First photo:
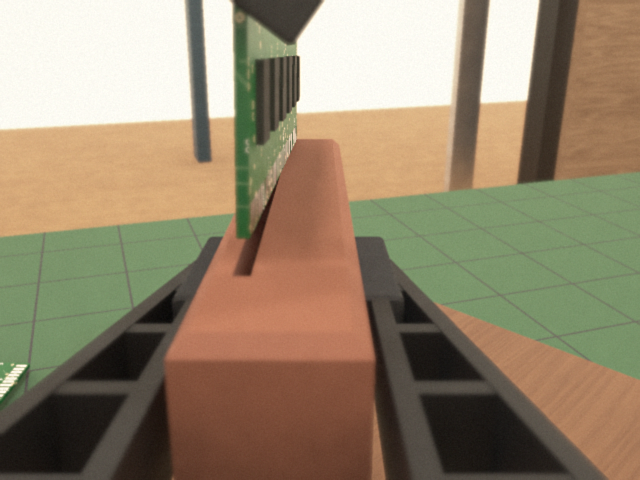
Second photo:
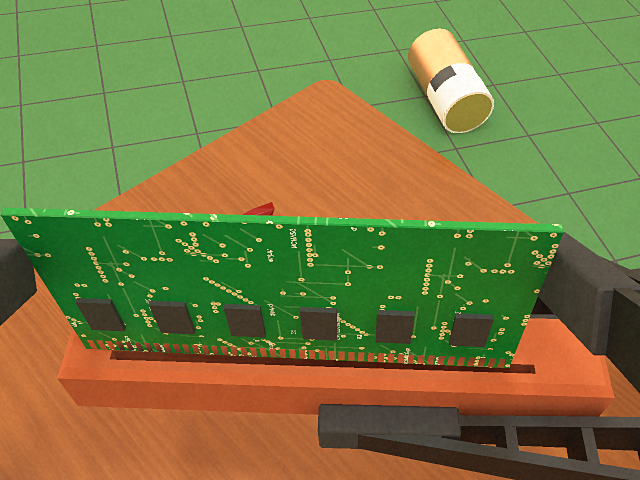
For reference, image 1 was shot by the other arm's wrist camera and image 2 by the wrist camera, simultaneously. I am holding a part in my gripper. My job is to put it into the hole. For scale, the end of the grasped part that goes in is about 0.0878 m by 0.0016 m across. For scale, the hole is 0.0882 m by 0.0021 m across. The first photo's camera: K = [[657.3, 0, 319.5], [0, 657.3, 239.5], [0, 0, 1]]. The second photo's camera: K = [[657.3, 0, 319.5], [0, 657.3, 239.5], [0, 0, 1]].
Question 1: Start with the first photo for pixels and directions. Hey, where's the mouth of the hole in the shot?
(271, 185)
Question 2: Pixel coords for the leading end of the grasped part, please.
(277, 172)
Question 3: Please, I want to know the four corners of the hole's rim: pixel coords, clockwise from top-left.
(279, 145), (288, 145), (252, 270), (233, 270)
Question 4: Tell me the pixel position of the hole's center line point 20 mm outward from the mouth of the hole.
(268, 65)
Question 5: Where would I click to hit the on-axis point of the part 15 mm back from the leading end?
(277, 86)
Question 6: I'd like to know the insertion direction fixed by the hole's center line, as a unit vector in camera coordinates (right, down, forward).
[0.00, 0.95, 0.30]
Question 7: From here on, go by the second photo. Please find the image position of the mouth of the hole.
(320, 362)
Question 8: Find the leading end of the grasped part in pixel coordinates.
(293, 355)
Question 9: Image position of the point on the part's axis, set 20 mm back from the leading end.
(285, 302)
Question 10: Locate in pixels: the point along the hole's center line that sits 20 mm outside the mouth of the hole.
(318, 312)
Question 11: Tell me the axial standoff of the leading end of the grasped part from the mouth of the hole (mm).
1.2
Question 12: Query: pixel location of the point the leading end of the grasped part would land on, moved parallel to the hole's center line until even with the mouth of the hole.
(293, 357)
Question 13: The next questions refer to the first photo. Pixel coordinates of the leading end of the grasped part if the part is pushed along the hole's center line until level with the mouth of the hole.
(277, 178)
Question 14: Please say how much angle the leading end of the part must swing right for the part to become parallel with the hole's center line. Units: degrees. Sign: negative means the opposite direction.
1.2
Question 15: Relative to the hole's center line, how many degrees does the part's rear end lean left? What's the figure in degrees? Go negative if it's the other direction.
-1.2
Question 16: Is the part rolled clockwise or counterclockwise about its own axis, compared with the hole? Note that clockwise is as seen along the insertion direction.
Clockwise
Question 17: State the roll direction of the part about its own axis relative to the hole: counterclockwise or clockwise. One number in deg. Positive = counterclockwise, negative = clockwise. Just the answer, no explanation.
-1.5
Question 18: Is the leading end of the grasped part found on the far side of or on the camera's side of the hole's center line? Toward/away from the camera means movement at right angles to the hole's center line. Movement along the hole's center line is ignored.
Far side
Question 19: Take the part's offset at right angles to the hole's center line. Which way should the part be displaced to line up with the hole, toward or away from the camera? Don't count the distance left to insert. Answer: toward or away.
toward
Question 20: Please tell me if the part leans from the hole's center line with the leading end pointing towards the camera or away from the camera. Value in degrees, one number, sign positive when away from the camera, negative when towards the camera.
-1.3
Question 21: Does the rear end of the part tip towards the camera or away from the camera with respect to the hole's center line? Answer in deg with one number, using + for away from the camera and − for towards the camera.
1.3
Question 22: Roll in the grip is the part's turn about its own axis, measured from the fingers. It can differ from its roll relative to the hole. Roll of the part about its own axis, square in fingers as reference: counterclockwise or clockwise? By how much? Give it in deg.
5.7° clockwise
